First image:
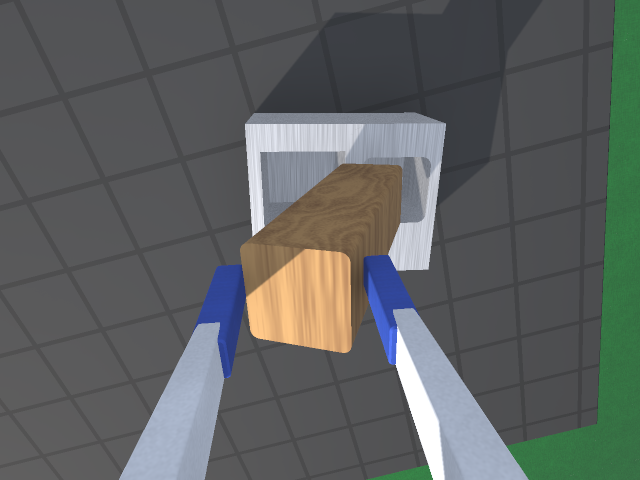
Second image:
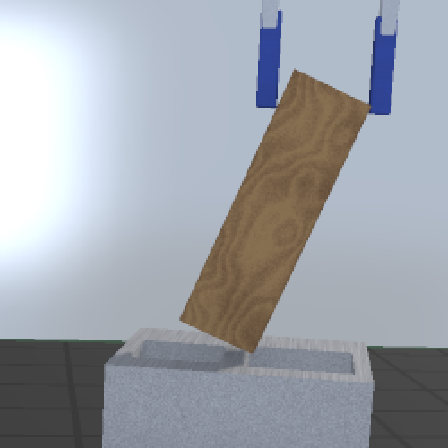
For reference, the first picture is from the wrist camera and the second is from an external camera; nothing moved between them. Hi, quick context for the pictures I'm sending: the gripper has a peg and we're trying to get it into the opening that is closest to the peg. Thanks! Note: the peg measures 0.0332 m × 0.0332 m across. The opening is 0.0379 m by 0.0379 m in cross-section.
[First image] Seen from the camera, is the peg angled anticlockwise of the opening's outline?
Yes
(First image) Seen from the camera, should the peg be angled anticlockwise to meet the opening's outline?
No
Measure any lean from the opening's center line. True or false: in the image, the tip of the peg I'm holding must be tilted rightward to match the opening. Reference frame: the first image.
False
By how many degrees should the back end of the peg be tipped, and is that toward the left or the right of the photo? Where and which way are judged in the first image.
22°, toward the right.
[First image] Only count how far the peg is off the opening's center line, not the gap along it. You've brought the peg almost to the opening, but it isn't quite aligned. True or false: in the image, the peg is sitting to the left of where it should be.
True
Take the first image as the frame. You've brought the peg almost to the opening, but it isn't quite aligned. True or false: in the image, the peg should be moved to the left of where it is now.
False
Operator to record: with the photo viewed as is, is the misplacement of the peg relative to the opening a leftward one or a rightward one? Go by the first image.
Leftward
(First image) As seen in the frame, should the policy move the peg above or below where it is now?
Below
